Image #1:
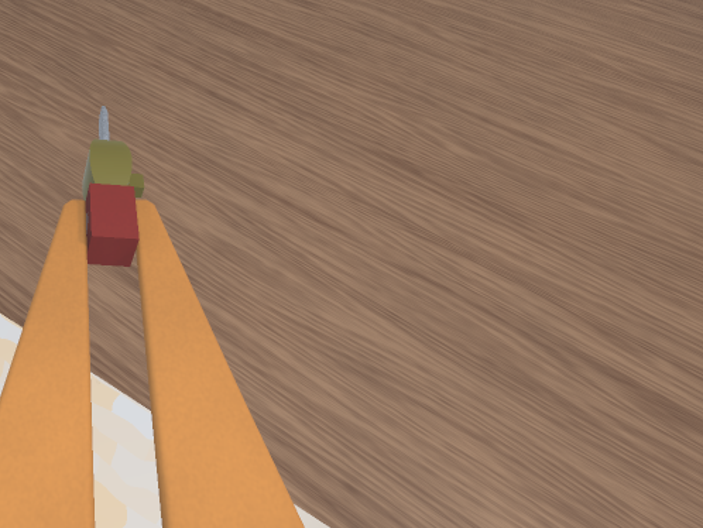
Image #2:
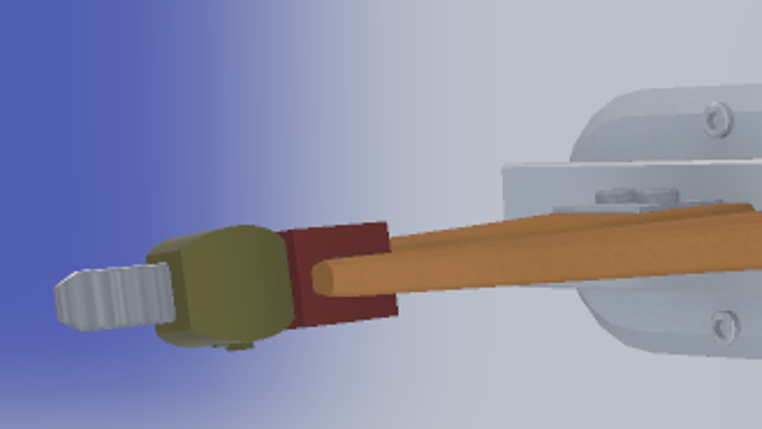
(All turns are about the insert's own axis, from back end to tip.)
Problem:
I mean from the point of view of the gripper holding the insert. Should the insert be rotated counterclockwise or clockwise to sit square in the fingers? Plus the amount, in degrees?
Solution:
counterclockwise, 7°
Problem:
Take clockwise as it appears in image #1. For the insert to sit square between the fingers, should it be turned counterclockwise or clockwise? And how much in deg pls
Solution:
counterclockwise, 7°
